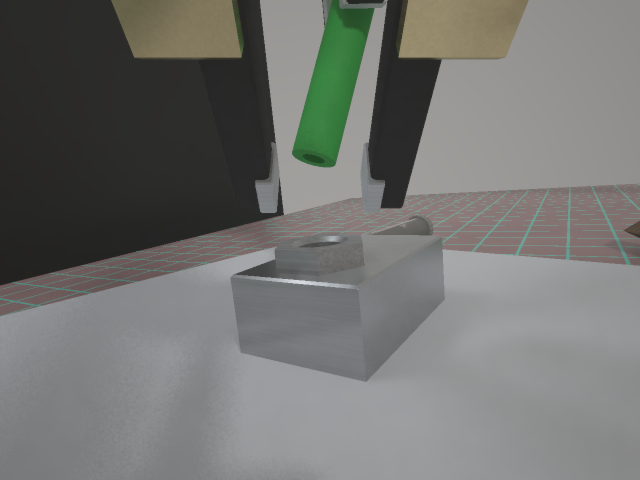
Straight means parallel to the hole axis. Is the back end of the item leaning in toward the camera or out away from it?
away
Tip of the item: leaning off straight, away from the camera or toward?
Toward
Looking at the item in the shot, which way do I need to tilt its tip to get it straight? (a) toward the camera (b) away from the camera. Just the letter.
b
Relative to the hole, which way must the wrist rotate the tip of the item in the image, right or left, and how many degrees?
Right, 19 degrees
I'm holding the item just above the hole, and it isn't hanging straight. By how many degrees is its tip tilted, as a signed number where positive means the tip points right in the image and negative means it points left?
-19°
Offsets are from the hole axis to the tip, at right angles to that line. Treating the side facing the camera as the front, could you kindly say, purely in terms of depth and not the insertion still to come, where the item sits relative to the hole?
Behind it
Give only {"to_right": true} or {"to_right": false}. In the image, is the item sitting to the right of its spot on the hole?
{"to_right": true}
